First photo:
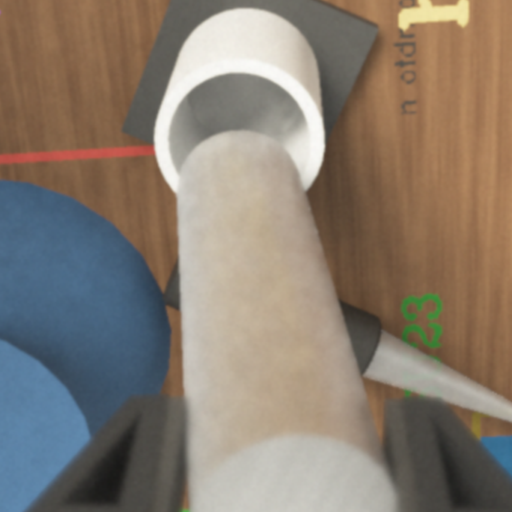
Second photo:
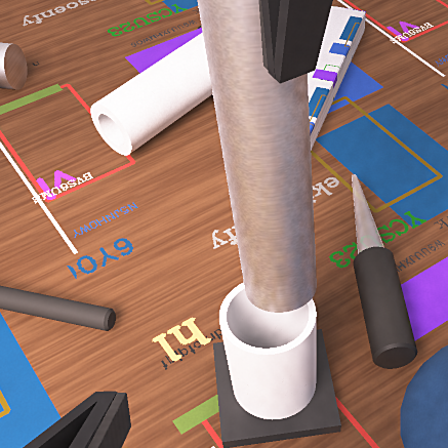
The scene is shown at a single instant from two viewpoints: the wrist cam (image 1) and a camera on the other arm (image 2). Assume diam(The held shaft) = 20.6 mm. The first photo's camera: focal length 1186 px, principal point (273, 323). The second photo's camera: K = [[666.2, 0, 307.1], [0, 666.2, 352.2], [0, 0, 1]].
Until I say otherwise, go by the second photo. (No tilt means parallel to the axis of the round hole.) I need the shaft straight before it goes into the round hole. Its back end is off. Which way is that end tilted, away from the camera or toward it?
Away from the camera.

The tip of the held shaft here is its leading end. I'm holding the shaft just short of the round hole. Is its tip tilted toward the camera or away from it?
Toward the camera.

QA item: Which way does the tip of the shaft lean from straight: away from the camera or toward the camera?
The tip leans 6° toward the camera.

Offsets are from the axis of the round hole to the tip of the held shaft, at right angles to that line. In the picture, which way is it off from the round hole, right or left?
right

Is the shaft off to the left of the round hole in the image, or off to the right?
It's off to the right.

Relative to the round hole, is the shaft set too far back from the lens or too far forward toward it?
Too far back from the lens, 2.6 mm.
